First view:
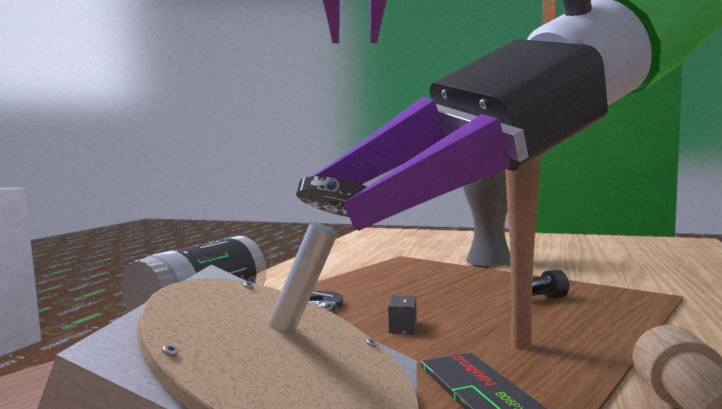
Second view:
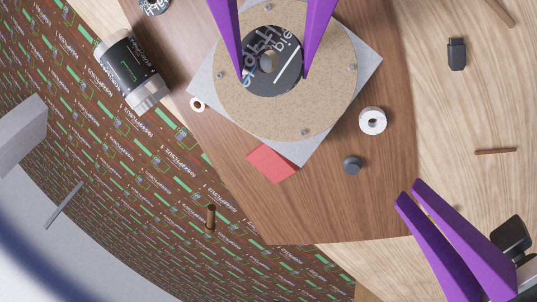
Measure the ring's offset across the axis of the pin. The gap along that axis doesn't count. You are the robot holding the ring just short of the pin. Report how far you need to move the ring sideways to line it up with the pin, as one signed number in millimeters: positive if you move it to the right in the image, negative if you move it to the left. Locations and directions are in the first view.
-4 mm

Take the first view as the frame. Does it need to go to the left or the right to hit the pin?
left

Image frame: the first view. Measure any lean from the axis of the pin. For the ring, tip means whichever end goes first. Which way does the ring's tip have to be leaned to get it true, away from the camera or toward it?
Away

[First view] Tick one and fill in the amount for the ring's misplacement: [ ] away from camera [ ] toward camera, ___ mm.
Toward camera, 6 mm

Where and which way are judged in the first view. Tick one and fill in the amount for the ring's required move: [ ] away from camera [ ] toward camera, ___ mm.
Away from camera, 6 mm

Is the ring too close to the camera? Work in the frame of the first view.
Yes.

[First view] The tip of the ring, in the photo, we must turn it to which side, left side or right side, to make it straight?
left

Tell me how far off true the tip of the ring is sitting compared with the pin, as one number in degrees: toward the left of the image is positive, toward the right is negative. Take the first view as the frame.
-10°
